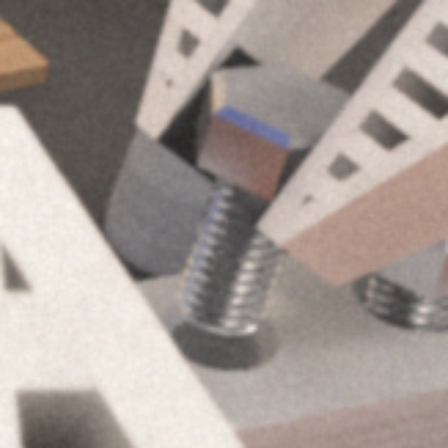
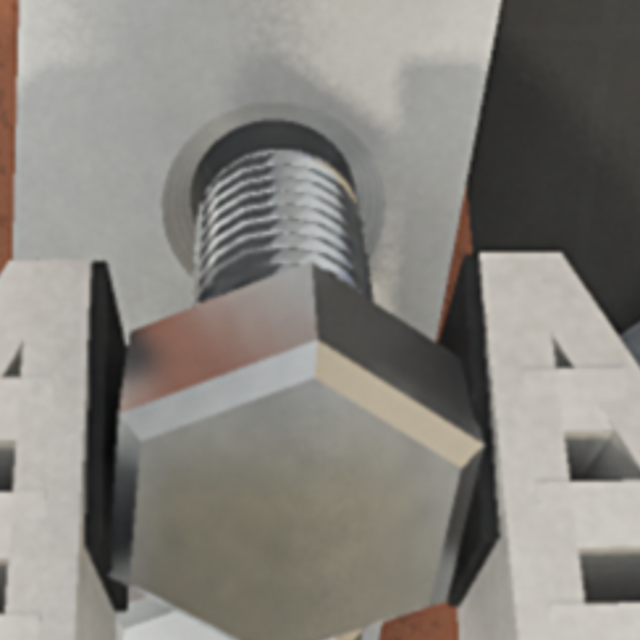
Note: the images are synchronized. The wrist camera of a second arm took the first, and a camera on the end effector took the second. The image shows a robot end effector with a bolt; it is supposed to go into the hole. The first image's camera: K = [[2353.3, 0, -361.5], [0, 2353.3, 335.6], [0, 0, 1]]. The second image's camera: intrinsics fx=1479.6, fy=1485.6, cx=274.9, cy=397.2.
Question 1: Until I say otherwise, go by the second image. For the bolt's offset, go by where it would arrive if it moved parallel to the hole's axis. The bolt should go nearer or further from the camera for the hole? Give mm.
Further, 0.7 mm.
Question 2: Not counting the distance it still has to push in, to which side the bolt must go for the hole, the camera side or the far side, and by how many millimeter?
To the far side, 0.7 mm.
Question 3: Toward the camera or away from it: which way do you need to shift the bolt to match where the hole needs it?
Away
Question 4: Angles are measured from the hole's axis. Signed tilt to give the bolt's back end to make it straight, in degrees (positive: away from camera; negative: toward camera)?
-4°
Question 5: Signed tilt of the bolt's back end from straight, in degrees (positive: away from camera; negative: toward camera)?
+4°
